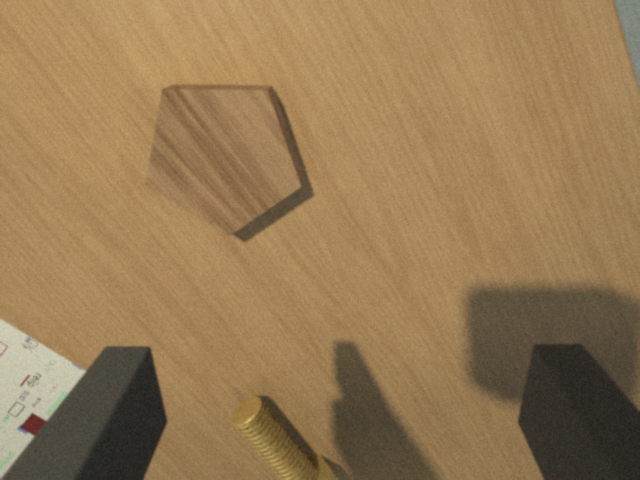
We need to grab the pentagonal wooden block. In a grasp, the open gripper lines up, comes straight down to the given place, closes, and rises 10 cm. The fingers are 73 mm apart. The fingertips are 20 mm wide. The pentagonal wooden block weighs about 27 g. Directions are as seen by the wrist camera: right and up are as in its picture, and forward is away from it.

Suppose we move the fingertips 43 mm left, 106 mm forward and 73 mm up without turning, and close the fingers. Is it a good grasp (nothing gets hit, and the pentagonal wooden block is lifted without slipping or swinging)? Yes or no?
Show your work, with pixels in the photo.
Open fingertips: [144, 139] and [313, 135]
Their height above the table: 5 mm
Way in: clear.
The fingers overlap it by 10 mm from their tips.
Width at the pads: 60 mm
Once gripped, the pads press on it about 20° from head-on.
Weight: about 27 g
Center of mass: [224, 155], 7 mm horizontally from the middle of where it's gripped
The pads can hold that.
Answer: Yes
